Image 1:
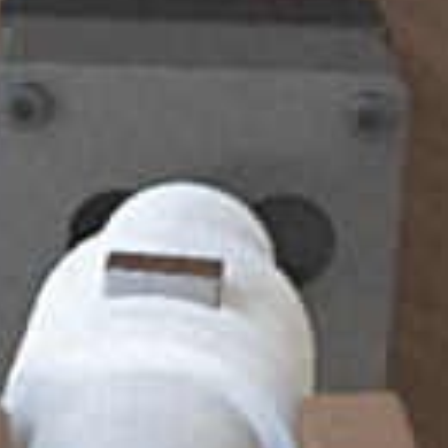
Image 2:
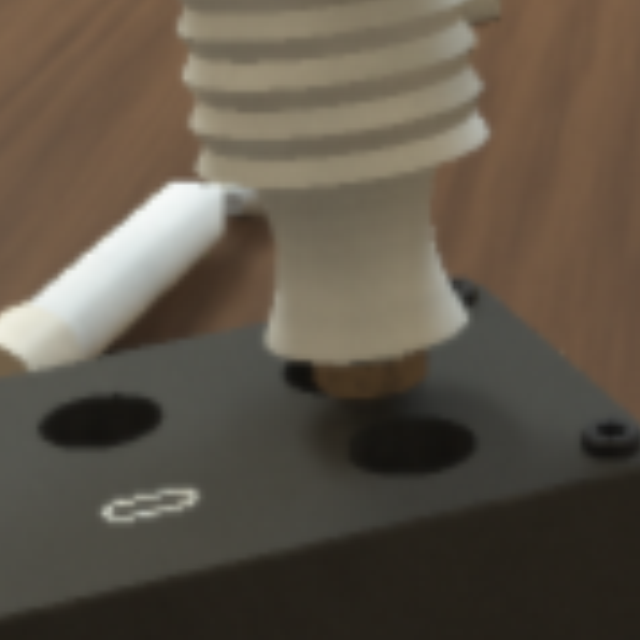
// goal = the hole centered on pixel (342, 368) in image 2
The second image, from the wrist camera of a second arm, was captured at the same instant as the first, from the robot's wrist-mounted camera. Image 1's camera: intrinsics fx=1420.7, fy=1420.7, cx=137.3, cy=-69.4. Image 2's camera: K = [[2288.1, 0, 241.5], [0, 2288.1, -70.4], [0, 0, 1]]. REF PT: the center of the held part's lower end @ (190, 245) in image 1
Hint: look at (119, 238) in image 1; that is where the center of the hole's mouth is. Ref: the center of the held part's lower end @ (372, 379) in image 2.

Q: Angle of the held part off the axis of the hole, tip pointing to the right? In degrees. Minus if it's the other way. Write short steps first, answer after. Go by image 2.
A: Tip at (372, 379)
30 mm back along its center line: (337, 118)
If it were straight, that would be at (350, 124)
The difference has a component of 12.0 px to the left
At about 9.13 px/mm, that's 12.0 / 9.13 = 1.3 mm
Its rear end leans asin(1.3 / 30) = 2° that way, so its tip points to the right
Final answer: +2
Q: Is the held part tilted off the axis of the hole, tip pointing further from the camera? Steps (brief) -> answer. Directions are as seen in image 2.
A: If it were straight, the held part would be seen about 66° from end-on
It's seen about 72° from end-on
Its rear end leans 72 - 66 = 6° further from the camera, so its tip points nearer to the camera
Final answer: no
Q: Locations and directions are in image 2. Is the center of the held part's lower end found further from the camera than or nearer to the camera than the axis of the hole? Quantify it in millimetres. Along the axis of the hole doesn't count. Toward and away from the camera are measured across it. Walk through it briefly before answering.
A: Image 2: tip at (372, 379), hole at (342, 368)
Image 1: tip at (190, 245), hole at (119, 238)
Let g be the gap along the axis, d the offset away from image 2's camera, and s the offset to the right in image 2
s ≈ 3.3 mm
In image 2 it looks -1.4 mm out along the axis: 0.91 g + 0.41 d = -1.4
In image 1 it looks 9.5 mm across the axis (right is positive): -0.95 d + 0.3 s = 9.5
Solving: g = 2.5 mm, d = -9.0 mm
Final answer: nearer, 9.0 mm
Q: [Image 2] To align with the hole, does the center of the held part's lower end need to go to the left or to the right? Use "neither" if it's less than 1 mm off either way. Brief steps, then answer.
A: Tip at (372, 379), hole at (342, 368)
Gap along the axis ≈ 2.4 mm
Pushed straight in, it lands at (374, 399)
Its miss has a component of 29.3 px to the right
Scale that way ≈ 8.77 px/mm
Offset = 29.3 / 8.77 = 3.3 mm
Final answer: left
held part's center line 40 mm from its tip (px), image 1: (158, 417)
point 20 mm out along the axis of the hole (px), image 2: (327, 206)
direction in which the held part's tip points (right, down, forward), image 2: [0.14, 0.98, 0.12]
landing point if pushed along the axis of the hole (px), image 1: (189, 236)
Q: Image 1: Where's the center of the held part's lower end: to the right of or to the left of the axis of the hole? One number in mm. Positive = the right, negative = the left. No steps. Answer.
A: +9.5
